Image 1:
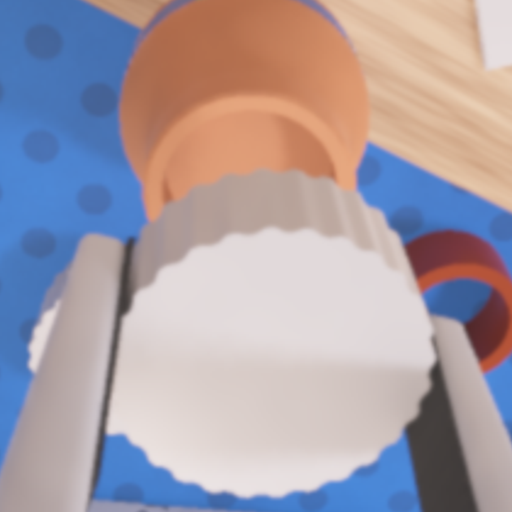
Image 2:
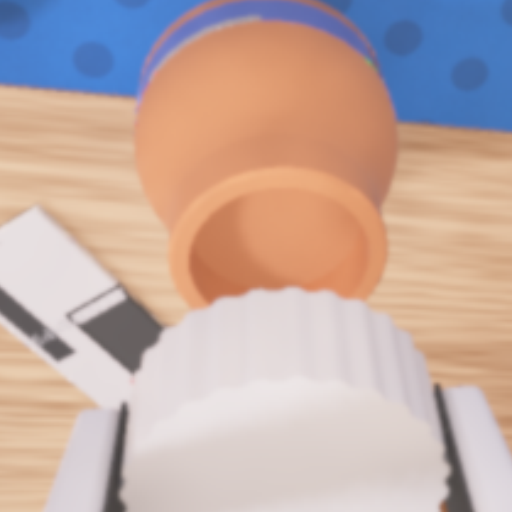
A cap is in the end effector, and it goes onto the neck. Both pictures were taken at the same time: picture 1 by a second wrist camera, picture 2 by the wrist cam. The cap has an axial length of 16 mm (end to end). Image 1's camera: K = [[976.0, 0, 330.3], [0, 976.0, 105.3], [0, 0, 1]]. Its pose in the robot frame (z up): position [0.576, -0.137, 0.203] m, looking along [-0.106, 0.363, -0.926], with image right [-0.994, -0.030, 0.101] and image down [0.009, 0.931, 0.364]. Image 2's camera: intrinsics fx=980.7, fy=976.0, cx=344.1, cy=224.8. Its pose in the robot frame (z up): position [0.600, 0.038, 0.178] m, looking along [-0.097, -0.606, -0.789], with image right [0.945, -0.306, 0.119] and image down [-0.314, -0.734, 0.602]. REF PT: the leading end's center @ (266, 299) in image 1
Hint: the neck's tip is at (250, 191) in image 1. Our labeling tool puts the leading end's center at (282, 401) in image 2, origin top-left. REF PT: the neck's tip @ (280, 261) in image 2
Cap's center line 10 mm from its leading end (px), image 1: (271, 342)
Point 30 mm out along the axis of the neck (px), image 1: (255, 284)
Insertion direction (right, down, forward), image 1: [-0.10, -0.36, 0.93]
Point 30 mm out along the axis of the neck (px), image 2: (294, 393)
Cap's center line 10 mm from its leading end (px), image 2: (285, 456)
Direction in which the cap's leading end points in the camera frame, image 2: [-0.09, -0.59, 0.80]
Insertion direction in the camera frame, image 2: [-0.12, -0.60, 0.79]
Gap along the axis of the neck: 32.0 mm
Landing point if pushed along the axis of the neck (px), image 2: (269, 258)
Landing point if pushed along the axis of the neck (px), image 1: (258, 197)

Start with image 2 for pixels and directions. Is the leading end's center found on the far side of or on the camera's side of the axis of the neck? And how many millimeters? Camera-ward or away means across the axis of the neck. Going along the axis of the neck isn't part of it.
0.9 mm to the camera's side

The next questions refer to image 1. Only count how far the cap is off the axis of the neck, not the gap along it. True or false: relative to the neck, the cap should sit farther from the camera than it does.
False

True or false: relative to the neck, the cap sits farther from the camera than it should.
True
